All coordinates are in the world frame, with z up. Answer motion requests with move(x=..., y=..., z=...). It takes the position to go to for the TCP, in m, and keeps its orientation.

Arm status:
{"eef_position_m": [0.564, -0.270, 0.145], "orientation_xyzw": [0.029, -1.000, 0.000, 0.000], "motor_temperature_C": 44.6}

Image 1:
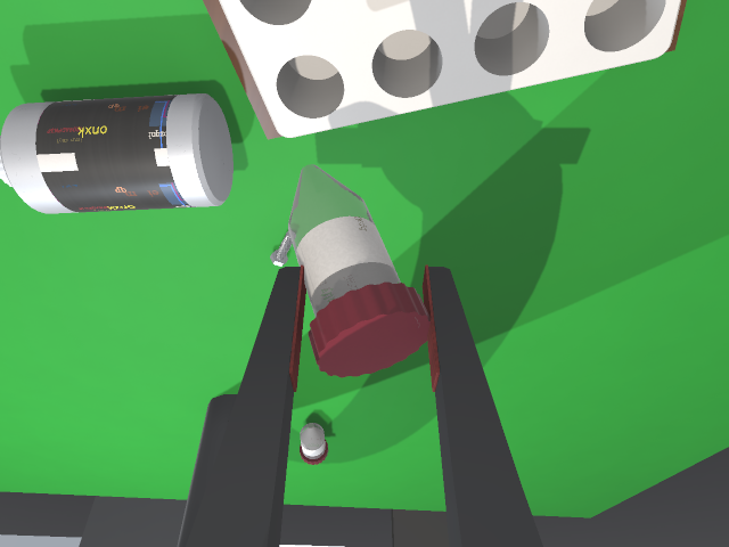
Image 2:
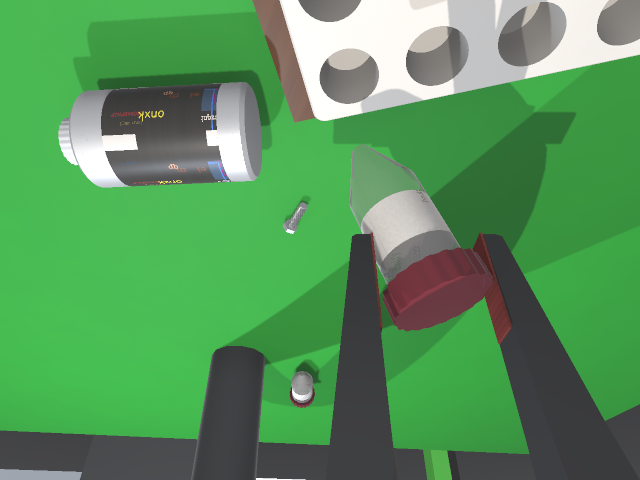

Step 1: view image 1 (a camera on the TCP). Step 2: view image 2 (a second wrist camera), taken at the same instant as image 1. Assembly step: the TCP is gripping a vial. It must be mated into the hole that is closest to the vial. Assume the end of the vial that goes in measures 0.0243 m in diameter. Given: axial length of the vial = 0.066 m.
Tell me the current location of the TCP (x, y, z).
[0.564, -0.270, 0.145]
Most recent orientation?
[0.029, -1.000, 0.000, 0.000]
